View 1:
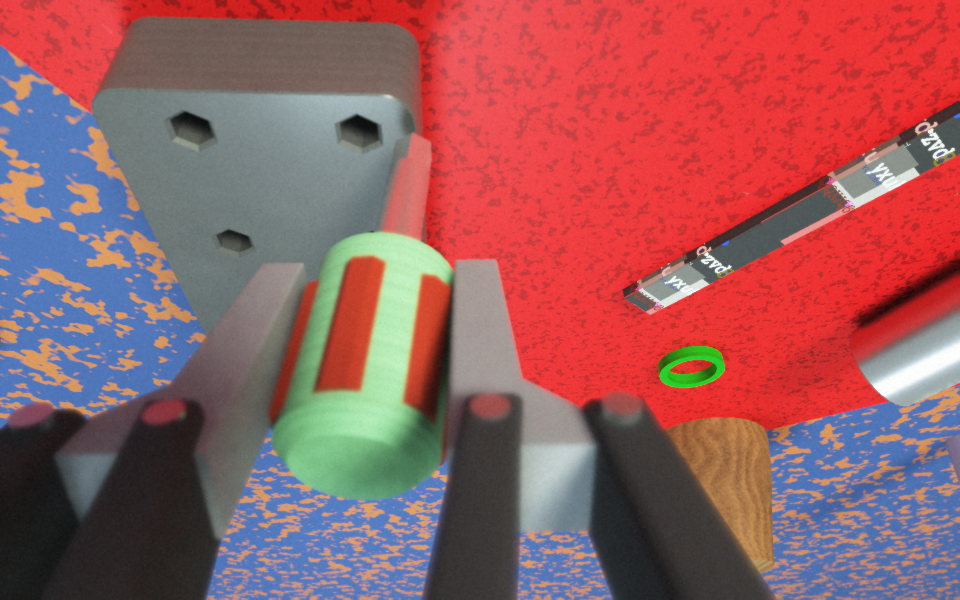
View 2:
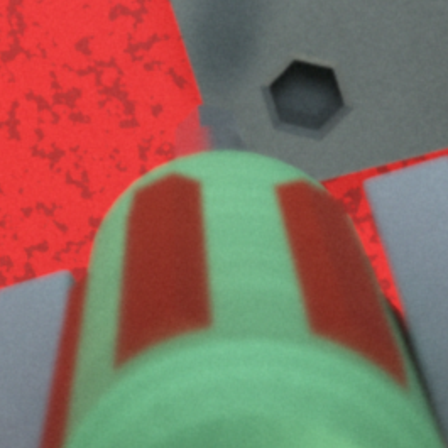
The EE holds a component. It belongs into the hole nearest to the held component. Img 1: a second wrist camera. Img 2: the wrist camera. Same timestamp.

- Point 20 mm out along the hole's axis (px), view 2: (309, 132)
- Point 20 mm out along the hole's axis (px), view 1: (351, 197)
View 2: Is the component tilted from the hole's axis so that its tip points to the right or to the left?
Left
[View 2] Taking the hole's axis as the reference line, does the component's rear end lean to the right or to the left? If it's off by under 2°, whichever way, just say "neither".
Right
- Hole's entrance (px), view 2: (306, 96)
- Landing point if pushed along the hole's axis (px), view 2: (212, 126)
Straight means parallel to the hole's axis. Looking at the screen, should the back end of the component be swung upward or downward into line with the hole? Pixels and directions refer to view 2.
upward
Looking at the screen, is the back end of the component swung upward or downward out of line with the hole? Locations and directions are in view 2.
downward
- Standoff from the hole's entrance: 5 mm
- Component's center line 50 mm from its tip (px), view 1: (382, 313)
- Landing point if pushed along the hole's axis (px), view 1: (415, 133)
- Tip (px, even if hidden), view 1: (414, 148)
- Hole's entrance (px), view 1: (359, 134)
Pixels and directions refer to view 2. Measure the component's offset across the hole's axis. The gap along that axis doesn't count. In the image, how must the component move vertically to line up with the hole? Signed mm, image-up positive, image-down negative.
+5 mm
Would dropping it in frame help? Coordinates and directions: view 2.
No
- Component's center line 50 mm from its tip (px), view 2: (230, 321)
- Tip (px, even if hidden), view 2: (209, 135)
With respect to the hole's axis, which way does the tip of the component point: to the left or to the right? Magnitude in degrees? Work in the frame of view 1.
Right, 5°
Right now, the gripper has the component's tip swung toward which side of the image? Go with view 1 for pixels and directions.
Right
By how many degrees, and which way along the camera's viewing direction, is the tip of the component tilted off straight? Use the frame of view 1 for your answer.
6° away from the camera
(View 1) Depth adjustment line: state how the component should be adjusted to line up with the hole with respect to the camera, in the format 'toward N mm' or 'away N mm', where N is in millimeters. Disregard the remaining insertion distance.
away 2 mm
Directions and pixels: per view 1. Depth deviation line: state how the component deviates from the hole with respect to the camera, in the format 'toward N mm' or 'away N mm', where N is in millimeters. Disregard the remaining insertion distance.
toward 2 mm
